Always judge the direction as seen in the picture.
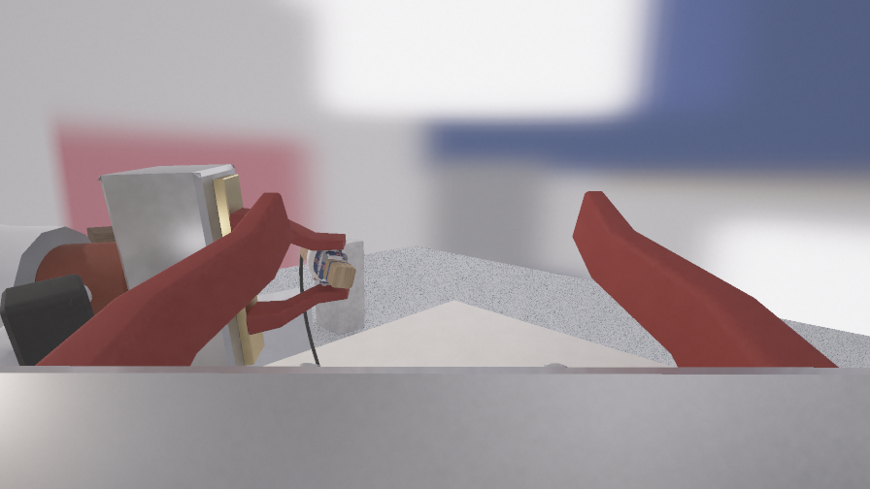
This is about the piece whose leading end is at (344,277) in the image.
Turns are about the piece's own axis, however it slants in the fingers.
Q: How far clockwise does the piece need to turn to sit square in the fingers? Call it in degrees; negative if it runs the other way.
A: -18

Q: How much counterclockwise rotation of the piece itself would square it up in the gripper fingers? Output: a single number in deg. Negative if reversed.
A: 18
